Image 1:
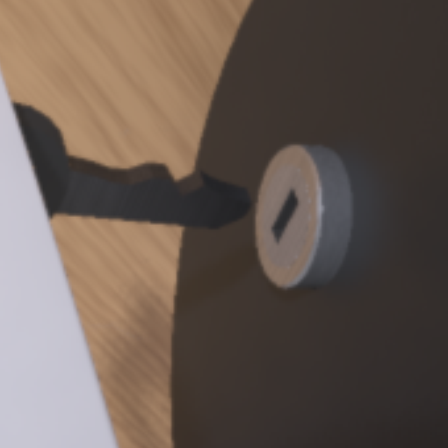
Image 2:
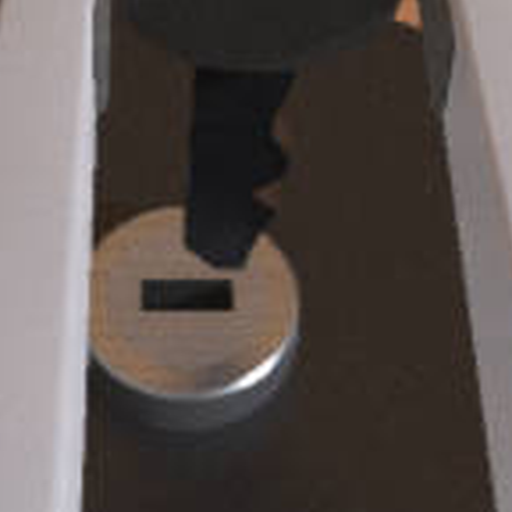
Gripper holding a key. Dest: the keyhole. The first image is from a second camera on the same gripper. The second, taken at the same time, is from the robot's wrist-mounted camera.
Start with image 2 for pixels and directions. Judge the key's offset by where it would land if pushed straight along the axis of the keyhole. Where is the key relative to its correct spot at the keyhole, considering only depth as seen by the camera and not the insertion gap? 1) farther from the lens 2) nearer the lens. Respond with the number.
2
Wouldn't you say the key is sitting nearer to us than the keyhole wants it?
Yes
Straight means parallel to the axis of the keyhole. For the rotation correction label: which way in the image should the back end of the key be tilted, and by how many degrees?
Left, 2°
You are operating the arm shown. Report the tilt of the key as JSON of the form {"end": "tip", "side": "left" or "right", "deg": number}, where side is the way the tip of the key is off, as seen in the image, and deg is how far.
{"end": "tip", "side": "left", "deg": 2}
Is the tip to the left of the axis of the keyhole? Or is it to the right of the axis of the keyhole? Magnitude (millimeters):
right, 3 mm
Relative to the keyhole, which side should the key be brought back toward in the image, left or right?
Left
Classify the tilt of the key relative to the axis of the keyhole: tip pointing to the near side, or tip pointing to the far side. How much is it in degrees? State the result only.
0°
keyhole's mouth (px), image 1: (285, 216)
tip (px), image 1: (246, 202)
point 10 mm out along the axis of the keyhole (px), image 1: (216, 211)
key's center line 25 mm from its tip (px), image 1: (56, 183)
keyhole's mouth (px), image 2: (186, 295)
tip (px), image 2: (227, 255)
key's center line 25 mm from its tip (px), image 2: (250, 43)
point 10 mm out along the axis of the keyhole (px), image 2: (187, 221)
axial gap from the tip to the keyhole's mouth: 7 mm
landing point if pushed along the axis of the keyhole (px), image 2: (226, 309)
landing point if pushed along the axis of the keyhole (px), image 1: (296, 205)
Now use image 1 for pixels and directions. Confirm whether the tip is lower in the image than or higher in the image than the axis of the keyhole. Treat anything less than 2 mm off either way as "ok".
ok
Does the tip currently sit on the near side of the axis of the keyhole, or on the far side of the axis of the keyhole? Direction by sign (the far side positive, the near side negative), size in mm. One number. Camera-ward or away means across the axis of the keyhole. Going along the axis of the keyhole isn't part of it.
-3
